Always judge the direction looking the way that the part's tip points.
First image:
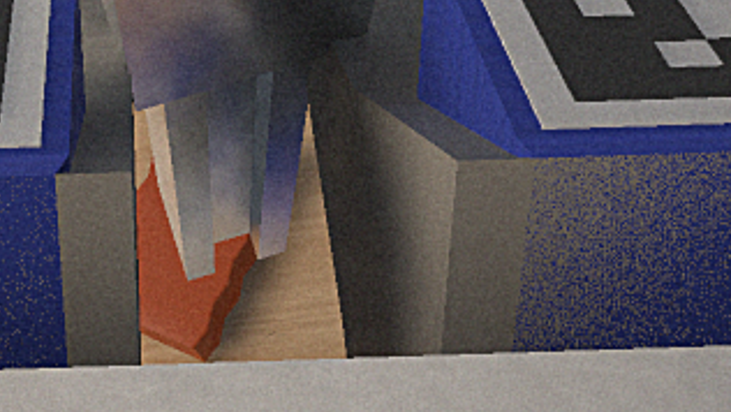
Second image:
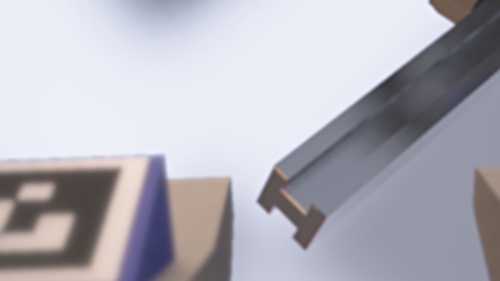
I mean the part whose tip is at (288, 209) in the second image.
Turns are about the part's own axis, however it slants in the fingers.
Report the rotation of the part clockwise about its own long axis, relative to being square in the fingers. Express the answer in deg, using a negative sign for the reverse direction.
-14

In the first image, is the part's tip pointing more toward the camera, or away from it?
Away
